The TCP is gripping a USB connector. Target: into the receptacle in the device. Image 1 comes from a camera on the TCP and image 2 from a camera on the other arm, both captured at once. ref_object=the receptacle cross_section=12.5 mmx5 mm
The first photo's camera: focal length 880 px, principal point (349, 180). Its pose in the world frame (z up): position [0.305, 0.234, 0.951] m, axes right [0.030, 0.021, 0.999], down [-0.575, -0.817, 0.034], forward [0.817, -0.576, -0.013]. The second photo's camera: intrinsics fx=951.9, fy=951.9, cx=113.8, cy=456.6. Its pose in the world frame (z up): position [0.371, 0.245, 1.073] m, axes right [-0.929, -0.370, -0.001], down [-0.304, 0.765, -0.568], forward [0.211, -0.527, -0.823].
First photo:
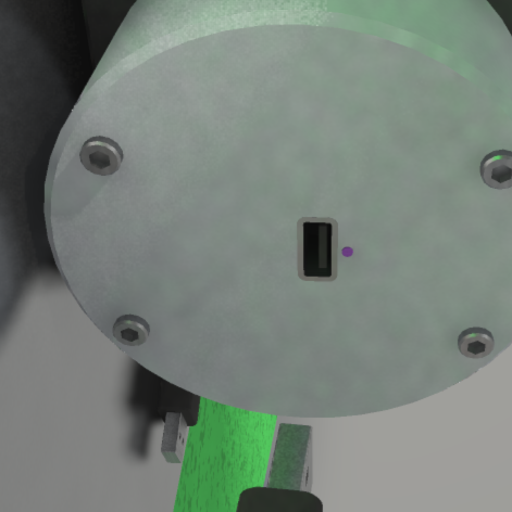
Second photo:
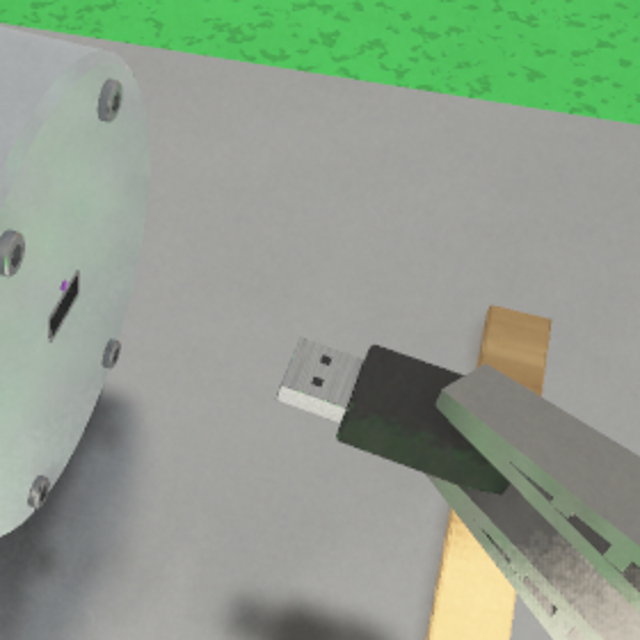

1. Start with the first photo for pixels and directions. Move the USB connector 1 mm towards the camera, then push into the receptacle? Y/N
No. Swing the USB connector's rear end 4° right, pivoting on its tip. Then make that move, and slide it straight in.
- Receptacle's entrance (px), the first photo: (317, 250)
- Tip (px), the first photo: (296, 452)
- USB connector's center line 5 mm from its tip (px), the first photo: (291, 482)
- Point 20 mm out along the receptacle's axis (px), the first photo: (309, 330)
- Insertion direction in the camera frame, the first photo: [0.03, -0.58, 0.82]
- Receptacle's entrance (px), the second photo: (64, 306)
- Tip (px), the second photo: (287, 367)
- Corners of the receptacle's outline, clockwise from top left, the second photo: (77, 273), (77, 292), (51, 338), (49, 320)
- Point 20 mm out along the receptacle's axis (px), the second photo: (166, 336)
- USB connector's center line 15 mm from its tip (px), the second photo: (369, 397)
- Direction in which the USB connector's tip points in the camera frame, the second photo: [-0.92, -0.35, 0.16]
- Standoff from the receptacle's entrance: 42 mm
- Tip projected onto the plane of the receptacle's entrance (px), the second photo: (66, 303)
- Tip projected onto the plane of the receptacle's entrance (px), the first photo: (315, 255)
